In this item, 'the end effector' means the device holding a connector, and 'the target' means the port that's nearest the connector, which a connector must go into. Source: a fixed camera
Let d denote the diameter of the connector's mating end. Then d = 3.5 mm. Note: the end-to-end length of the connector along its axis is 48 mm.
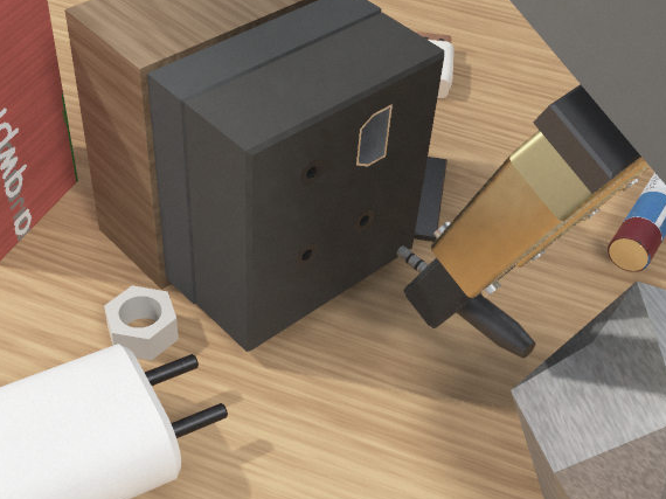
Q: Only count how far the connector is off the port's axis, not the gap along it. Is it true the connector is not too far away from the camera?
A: No
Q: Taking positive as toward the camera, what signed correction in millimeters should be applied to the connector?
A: +2.2 mm
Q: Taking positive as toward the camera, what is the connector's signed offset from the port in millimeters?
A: -2.2 mm
